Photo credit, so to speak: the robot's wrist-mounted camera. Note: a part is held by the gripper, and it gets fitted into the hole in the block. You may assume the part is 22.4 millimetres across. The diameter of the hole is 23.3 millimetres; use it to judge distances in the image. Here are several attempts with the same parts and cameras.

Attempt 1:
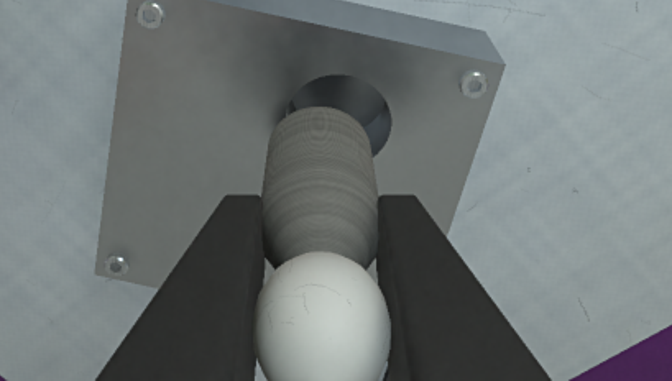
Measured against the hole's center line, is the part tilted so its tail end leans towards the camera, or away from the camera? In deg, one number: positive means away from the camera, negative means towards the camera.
0.1
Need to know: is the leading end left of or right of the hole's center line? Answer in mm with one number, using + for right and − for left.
-4
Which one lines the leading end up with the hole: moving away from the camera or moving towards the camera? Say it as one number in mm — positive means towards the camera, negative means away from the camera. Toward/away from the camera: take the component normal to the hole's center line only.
5
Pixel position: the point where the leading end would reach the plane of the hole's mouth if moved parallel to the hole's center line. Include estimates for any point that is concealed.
(319, 142)

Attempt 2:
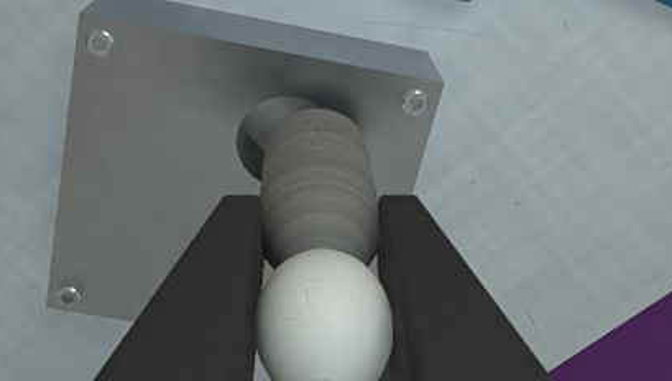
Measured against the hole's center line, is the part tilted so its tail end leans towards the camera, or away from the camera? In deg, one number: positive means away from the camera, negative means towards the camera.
1.0
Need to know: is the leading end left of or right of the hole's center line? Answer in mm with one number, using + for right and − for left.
6
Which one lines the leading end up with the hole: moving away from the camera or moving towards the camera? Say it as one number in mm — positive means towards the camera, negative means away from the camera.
0
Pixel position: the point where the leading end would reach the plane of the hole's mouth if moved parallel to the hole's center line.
(315, 141)

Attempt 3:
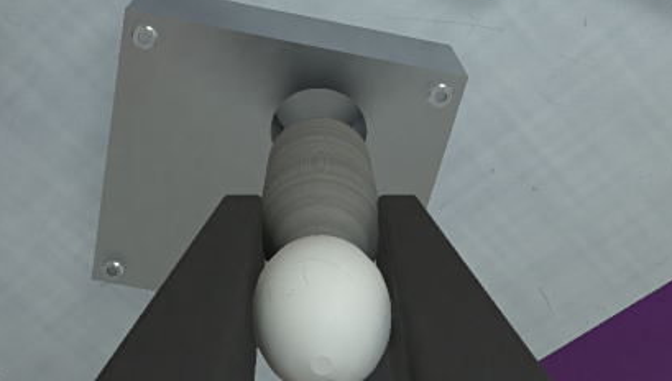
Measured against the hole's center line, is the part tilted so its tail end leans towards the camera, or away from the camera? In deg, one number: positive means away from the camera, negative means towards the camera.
-7.0
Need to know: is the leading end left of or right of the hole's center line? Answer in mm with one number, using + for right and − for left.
0
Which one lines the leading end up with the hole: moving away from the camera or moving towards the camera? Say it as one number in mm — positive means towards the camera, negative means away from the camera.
0
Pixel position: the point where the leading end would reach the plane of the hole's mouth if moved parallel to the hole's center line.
(318, 131)

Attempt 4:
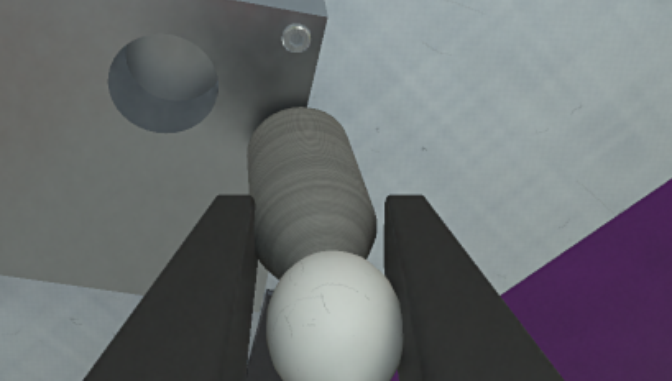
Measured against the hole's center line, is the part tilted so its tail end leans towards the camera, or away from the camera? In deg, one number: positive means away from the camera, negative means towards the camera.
-1.1
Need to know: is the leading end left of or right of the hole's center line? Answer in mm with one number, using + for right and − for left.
31
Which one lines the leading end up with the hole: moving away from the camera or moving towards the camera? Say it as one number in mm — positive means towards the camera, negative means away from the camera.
10
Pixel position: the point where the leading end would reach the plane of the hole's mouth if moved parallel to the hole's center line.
(298, 147)

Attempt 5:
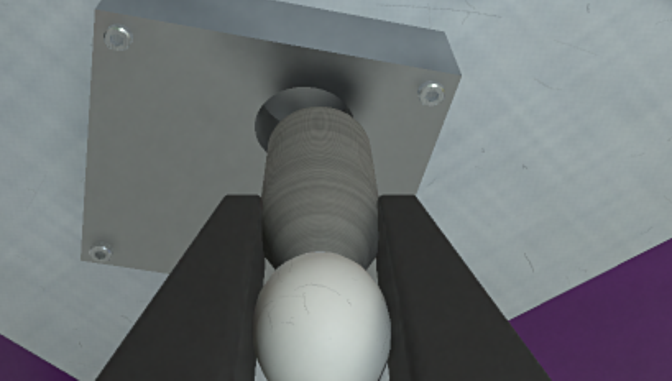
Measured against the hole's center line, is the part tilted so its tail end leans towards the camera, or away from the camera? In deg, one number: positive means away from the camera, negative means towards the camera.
-8.5
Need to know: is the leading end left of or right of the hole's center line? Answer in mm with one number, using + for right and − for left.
3
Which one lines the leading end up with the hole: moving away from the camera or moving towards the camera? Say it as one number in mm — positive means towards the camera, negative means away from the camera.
-1
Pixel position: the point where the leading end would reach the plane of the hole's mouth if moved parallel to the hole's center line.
(318, 124)

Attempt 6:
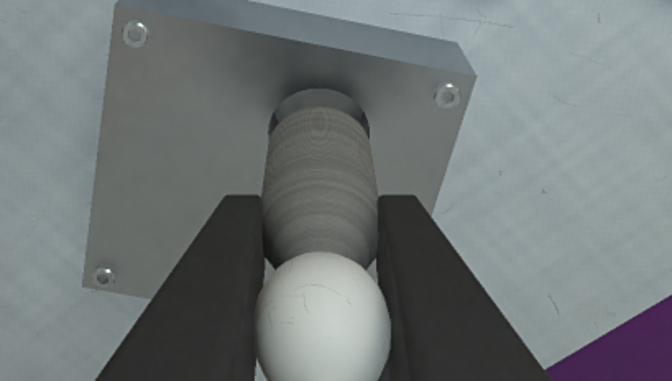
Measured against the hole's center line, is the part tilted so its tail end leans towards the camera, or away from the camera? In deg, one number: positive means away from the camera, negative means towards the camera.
0.0
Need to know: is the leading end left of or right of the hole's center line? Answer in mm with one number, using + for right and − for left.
0
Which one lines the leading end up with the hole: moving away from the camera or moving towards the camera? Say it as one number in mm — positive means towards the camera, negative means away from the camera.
0
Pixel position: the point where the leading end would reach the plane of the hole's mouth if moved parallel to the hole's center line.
(318, 134)

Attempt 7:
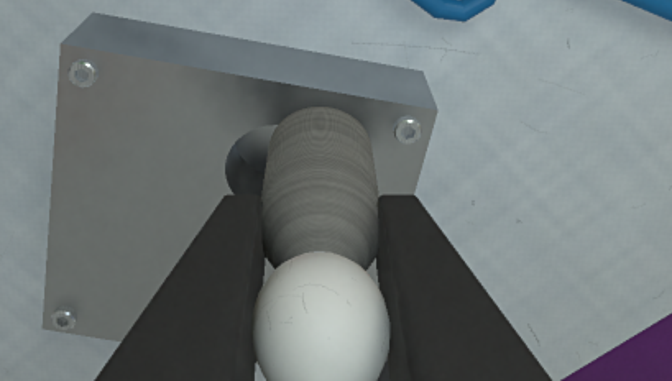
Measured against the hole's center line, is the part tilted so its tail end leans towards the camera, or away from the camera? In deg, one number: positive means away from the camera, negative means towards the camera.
0.0
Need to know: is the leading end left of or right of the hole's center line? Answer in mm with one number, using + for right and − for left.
9
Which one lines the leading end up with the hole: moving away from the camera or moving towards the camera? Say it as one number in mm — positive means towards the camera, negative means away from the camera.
-6
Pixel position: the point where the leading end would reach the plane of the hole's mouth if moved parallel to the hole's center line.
(320, 150)

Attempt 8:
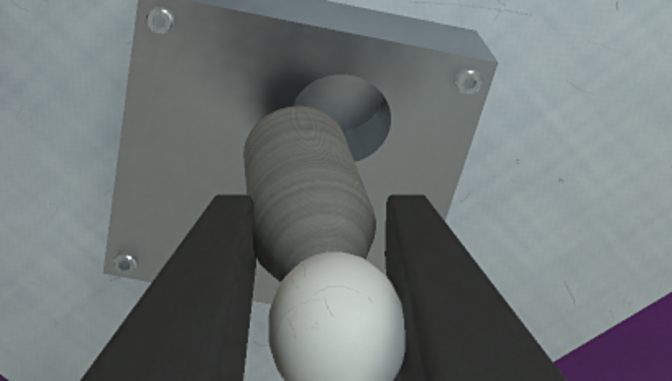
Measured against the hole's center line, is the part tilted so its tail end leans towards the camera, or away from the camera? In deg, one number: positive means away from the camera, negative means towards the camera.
0.8
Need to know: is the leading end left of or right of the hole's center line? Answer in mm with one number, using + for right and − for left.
-10
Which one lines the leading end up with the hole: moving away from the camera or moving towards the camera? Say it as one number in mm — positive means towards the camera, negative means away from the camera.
2
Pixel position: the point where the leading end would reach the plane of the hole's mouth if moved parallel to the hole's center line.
(296, 128)
